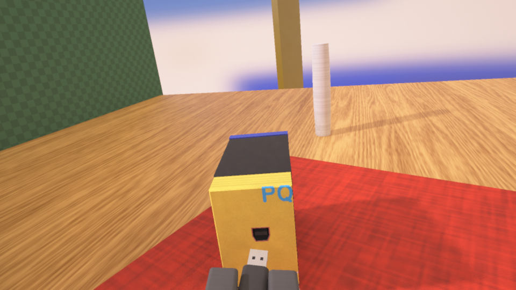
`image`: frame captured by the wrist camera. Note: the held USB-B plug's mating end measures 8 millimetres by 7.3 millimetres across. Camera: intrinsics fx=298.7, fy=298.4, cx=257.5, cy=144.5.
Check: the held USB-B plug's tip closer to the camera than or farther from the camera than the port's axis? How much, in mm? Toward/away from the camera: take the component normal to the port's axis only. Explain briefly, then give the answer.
Tip at (258, 255), port at (261, 234)
Gap along the axis ≈ 20.9 mm
Pushed straight in, it lands at (261, 228)
Its miss has a component of 6.3 px closer to the camera
Scale that way ≈ 1.6 px/mm
Offset = 6.3 / 1.6 = 3.9 mm
Final answer: 3.9 mm closer
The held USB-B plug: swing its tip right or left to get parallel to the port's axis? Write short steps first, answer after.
Tip at (258, 255)
10 mm back along its center line: (256, 272)
If it were straight, that would be at (257, 272)
The difference has a component of 1.4 px left
At about 2.37 px/mm, that's 1.4 / 2.37 = 0.6 mm
Its back end leans asin(0.6 / 10) = 3° that way, so its tip points right
Final answer: Left
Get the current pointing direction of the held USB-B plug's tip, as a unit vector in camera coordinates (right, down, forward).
[0.12, -0.35, 0.93]
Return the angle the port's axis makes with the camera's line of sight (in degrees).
37
